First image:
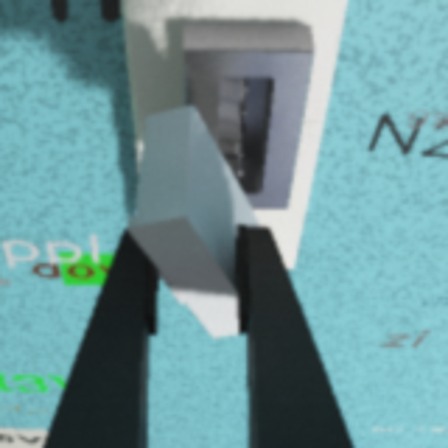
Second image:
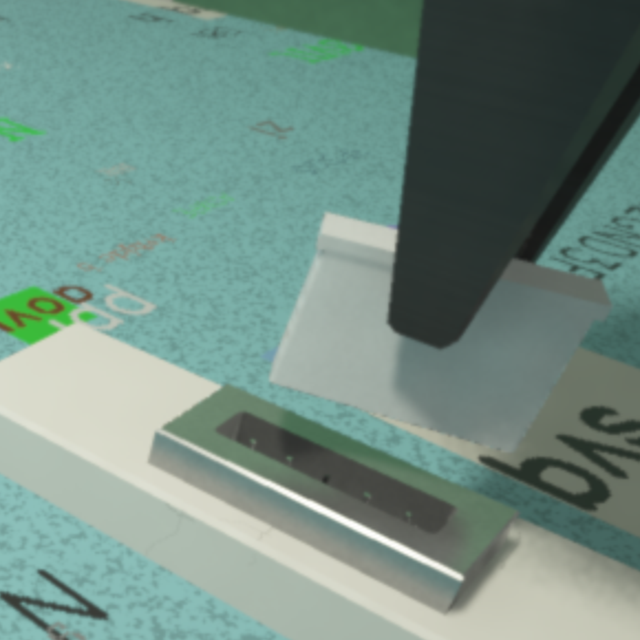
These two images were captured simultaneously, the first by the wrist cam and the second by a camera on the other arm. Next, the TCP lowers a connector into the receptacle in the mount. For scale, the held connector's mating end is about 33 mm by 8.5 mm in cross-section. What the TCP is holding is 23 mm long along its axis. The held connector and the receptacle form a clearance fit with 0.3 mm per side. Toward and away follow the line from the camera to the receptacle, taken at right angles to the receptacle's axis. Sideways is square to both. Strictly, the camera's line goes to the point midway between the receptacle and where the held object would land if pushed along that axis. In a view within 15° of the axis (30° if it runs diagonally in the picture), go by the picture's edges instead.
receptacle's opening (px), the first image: [243, 140]
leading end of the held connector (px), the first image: [206, 172]
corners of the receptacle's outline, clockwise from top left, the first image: [220, 76], [275, 76], [261, 193], [216, 193]
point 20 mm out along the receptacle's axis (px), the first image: [247, 233]
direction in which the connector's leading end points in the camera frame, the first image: [0.04, -0.85, 0.53]
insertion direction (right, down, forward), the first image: [0.00, -0.88, 0.48]
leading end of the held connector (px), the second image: [387, 404]
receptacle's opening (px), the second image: [330, 467]
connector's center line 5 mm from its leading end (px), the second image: [402, 374]
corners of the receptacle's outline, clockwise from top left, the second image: [211, 430], [241, 409], [460, 508], [434, 536]
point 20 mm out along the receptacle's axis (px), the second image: [377, 345]
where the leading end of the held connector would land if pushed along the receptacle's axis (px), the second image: [366, 457]
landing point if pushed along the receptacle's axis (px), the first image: [206, 132]

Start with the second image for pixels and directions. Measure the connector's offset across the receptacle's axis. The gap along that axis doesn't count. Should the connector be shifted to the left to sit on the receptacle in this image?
Yes

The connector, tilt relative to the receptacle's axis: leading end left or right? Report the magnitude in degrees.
left, 4 degrees

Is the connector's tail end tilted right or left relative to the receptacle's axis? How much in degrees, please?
right, 4 degrees

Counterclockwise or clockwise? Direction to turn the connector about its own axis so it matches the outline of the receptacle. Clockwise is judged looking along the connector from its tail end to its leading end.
clockwise

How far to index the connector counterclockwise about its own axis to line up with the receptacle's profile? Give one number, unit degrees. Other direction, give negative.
-22

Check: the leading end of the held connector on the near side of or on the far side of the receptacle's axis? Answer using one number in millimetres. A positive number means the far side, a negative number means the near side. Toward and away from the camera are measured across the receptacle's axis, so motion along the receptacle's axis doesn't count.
5.9

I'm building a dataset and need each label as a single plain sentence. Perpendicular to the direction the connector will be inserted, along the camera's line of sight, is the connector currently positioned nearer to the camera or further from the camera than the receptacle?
It is positioned further from the camera.

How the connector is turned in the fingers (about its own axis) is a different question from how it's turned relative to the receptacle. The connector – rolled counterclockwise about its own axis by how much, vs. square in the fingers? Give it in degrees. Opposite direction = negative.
22
